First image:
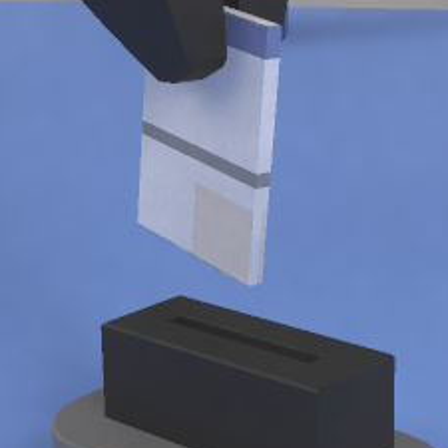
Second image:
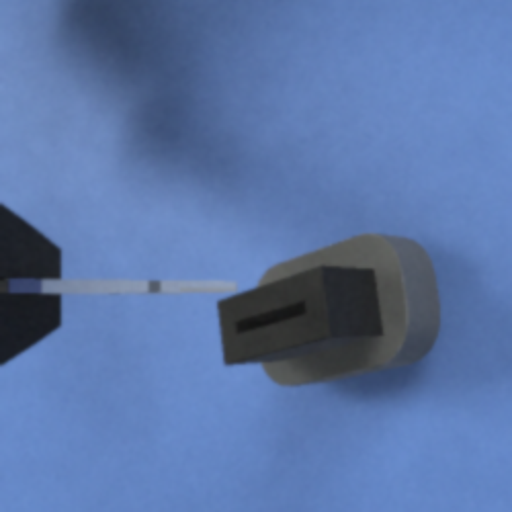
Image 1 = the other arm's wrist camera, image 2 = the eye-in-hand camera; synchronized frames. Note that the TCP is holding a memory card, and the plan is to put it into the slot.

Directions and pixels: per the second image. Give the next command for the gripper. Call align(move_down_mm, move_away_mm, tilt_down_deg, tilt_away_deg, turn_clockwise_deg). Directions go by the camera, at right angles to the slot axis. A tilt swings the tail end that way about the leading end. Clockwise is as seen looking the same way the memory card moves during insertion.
align(6.4, 0.6, -1, -7, -11)
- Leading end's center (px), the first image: x=196, y=252
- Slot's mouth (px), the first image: x=242, y=337
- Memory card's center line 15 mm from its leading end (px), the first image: x=203, y=139
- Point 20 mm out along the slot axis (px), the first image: x=238, y=189
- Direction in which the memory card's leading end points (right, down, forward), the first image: [-0.05, 0.94, 0.33]
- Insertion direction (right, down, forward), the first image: [0.03, 0.97, 0.25]
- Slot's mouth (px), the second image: x=268, y=318
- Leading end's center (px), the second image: x=209, y=287
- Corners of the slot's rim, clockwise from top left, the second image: x=234, y=322, x=303, y=301, x=305, y=313, x=236, y=334
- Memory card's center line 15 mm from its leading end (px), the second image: x=117, y=287
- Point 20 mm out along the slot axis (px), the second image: x=167, y=319
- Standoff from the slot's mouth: 1.3 cm
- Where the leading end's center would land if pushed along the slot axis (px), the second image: x=270, y=289
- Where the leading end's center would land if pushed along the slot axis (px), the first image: x=199, y=347
